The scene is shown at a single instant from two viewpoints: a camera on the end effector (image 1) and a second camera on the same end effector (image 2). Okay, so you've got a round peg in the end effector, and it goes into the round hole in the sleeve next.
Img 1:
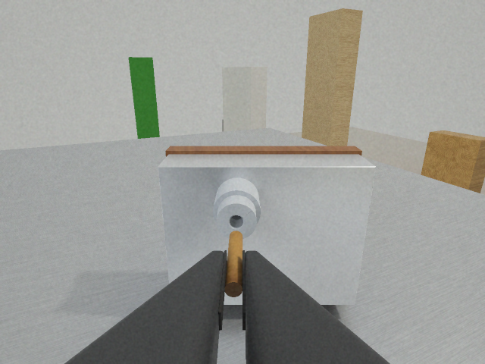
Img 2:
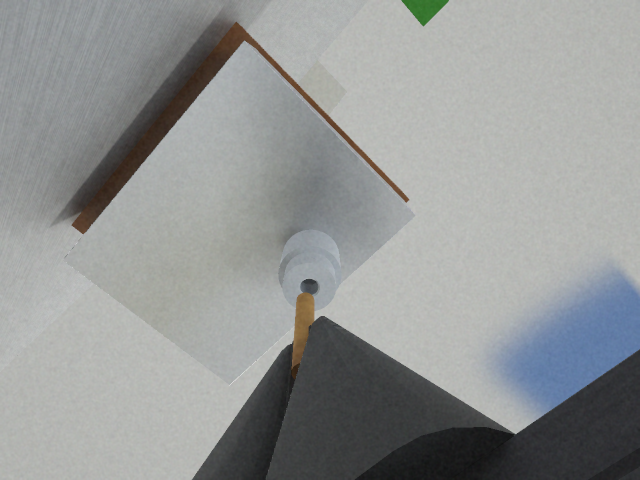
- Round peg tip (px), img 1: (236, 236)
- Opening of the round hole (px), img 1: (236, 222)
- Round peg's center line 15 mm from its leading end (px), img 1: (234, 259)
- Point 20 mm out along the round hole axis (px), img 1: (235, 250)
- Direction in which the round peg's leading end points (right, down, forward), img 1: [0.00, -0.31, 0.95]
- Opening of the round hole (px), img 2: (309, 287)
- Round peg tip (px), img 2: (305, 300)
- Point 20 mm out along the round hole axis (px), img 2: (307, 324)
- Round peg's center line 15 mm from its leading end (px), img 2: (304, 331)
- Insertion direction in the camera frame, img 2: [0.00, -0.34, 0.94]
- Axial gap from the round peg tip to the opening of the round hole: 9.3 mm
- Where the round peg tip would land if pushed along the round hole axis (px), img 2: (306, 285)
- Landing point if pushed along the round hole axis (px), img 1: (236, 224)

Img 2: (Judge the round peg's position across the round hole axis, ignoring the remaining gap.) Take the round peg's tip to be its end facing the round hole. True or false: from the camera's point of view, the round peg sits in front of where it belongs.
True

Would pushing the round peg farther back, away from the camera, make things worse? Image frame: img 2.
No

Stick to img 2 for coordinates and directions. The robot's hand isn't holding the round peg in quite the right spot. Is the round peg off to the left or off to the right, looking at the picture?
It's off to the left.
